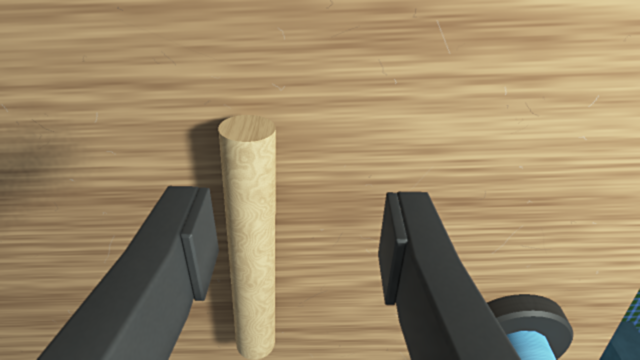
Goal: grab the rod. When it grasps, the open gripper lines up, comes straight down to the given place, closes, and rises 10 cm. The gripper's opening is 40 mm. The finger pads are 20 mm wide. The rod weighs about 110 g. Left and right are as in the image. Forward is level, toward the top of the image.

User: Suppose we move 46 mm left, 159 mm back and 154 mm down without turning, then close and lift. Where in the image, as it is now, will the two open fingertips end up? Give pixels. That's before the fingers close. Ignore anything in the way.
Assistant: (226, 248) and (280, 249)

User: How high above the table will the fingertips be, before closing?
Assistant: 9 mm

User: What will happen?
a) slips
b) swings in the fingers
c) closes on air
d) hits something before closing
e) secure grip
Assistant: e
